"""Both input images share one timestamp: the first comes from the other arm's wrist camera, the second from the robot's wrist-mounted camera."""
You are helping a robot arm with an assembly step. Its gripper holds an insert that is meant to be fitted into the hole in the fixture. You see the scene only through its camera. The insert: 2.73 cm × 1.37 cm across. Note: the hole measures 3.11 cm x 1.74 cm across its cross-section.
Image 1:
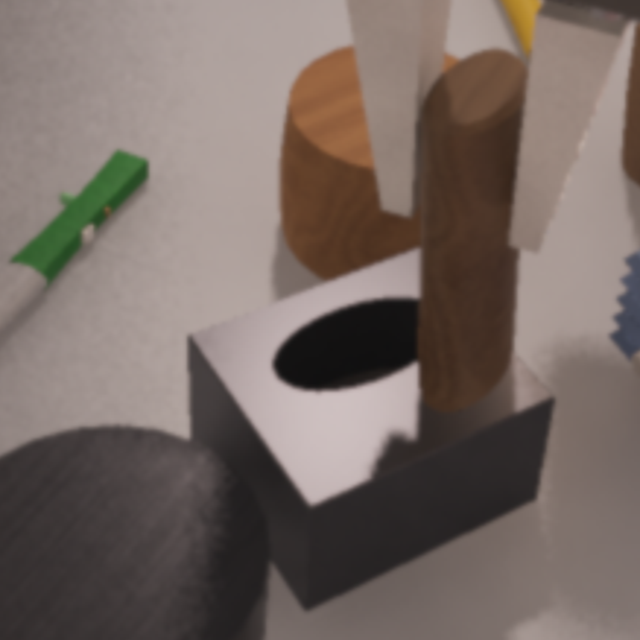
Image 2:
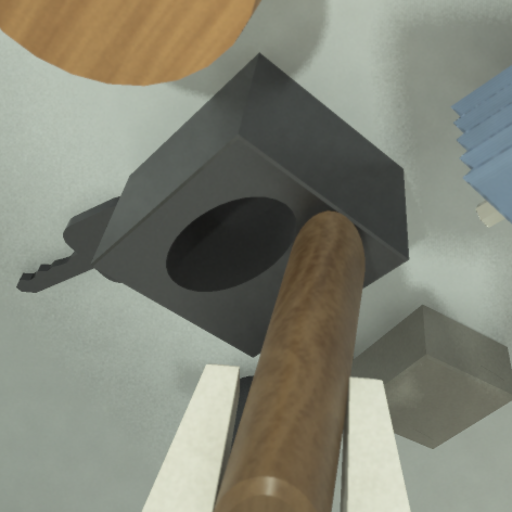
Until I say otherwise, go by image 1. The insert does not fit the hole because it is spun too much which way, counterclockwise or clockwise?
counterclockwise
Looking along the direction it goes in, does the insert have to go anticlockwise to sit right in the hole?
No
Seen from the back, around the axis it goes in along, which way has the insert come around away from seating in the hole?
Counterclockwise
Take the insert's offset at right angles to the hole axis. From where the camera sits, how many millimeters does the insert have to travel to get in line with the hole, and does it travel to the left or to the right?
17.3 mm, to the left
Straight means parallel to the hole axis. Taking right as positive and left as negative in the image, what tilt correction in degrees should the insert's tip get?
-4°
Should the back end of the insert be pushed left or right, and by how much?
Right, 4°
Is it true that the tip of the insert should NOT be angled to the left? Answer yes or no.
no
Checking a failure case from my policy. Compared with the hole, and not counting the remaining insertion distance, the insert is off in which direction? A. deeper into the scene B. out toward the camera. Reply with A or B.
B
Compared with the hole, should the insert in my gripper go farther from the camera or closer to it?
It should go farther from the camera.
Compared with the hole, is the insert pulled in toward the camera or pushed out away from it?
Pulled in
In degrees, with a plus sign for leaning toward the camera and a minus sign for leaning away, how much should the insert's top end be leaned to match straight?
+9°
